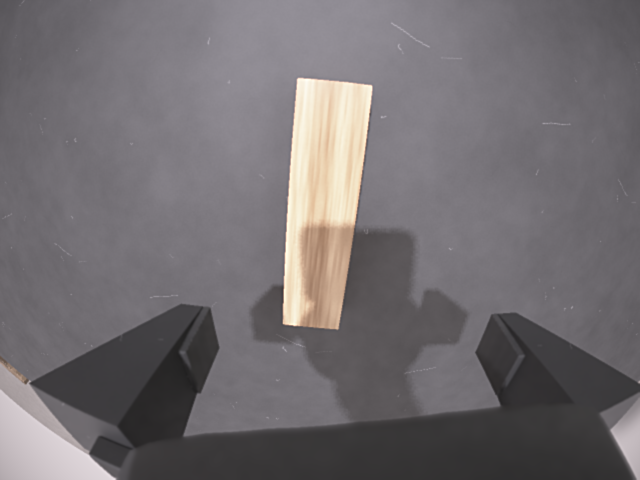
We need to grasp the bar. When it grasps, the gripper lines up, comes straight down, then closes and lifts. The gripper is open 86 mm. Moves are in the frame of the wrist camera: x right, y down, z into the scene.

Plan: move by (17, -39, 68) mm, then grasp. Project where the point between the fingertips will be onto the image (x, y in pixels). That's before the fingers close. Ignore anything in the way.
(372, 221)

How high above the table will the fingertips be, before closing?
15 mm

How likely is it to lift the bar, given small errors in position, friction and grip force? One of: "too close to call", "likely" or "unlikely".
too close to call
